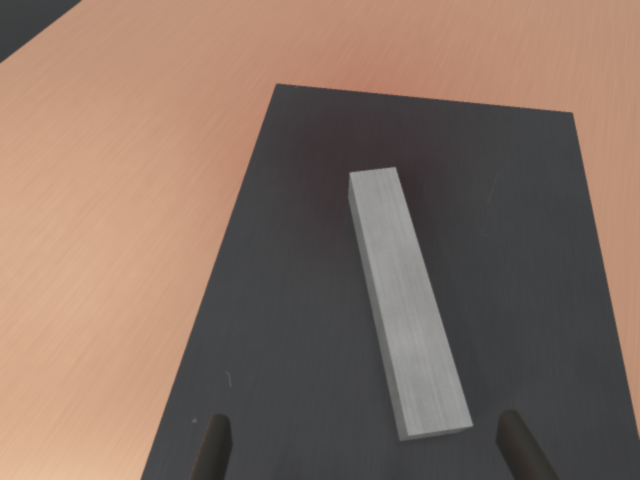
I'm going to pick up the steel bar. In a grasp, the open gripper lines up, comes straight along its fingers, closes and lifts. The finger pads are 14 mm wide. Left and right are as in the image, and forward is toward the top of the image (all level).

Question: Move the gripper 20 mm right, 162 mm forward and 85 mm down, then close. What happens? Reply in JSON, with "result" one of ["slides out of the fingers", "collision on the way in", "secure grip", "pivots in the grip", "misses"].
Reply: {"result": "pivots in the grip"}

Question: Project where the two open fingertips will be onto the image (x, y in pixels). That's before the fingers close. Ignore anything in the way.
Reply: (315, 178) and (428, 176)

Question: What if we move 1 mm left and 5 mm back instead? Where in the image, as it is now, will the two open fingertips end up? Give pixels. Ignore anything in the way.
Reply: (227, 454) and (498, 450)

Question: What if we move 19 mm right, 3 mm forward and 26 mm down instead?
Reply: (303, 431) and (523, 428)
